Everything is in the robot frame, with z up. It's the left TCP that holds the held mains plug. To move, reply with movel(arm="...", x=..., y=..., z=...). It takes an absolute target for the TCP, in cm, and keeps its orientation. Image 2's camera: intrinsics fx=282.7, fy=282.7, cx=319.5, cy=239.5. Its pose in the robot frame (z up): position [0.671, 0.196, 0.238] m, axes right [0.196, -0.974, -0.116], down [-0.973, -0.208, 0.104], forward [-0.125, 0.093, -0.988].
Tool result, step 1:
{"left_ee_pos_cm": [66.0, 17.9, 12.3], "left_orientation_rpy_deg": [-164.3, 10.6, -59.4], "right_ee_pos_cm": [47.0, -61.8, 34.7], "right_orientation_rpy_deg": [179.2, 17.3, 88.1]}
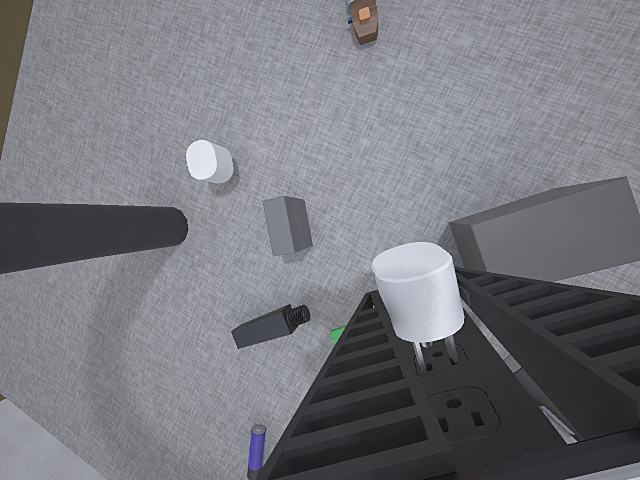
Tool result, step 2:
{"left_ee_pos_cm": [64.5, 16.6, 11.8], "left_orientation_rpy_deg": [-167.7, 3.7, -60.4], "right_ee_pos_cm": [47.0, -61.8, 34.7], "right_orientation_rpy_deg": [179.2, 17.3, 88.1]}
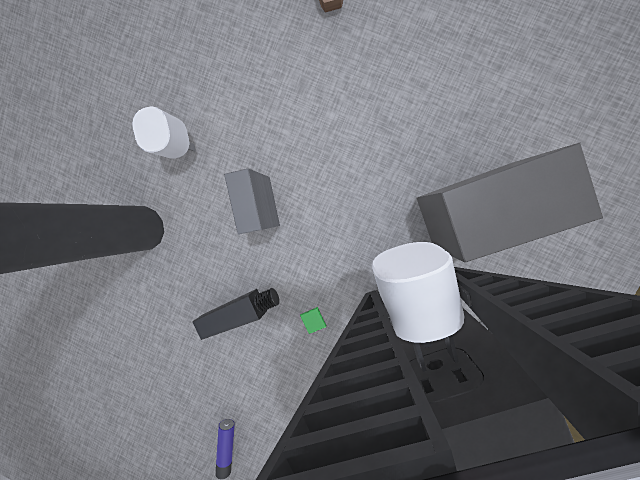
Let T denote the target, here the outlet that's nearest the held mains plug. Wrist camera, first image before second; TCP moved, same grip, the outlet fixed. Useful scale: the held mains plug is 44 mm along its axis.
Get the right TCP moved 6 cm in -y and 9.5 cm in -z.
movel(arm="right", x=47.0, y=-67.8, z=25.2)
